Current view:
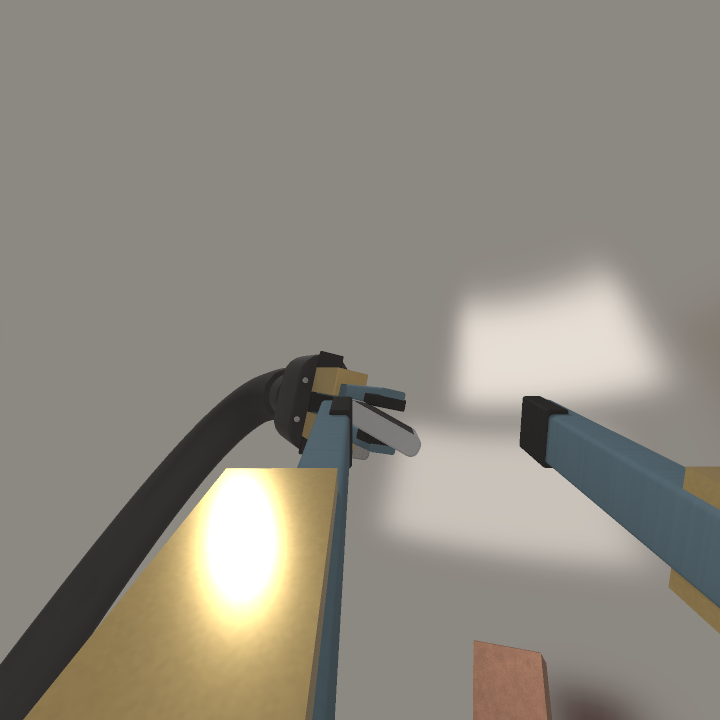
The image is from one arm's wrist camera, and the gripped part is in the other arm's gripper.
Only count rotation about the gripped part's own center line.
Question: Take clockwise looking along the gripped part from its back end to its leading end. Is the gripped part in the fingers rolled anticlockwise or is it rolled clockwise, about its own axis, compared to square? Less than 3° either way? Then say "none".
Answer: anticlockwise
